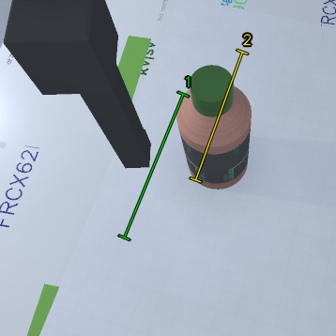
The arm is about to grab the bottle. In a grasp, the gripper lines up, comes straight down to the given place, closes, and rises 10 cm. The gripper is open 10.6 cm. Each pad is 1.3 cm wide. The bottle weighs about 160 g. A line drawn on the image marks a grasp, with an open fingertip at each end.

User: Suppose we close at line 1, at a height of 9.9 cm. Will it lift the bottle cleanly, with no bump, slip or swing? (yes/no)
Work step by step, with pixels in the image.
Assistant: Open fingertips: (124, 237) and (183, 94)
Way in: a finger hits the bottle at (191, 94).
Answer: no
